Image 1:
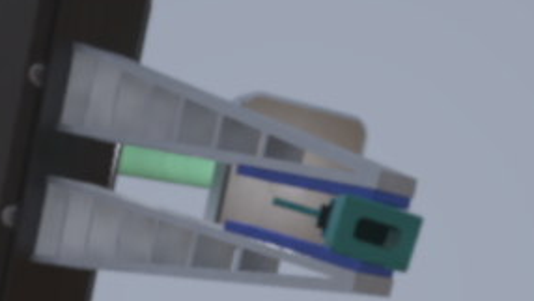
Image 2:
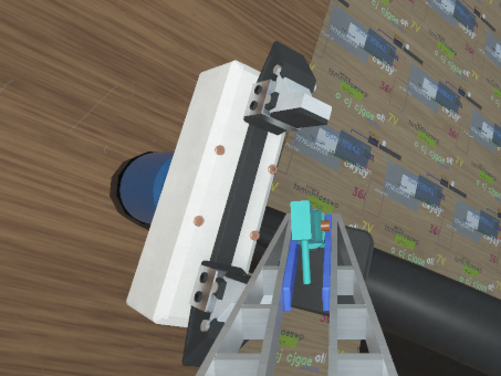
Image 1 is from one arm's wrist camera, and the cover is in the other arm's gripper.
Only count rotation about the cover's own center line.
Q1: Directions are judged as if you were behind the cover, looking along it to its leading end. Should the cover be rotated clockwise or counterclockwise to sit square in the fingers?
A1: Clockwise

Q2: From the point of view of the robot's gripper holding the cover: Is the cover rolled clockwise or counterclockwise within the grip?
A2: Counterclockwise

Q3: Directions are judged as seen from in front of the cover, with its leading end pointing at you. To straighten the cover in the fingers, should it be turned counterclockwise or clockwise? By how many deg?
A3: Counterclockwise, 4 degrees

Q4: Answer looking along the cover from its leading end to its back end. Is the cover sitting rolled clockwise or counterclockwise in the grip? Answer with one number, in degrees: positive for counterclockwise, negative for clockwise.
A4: -4
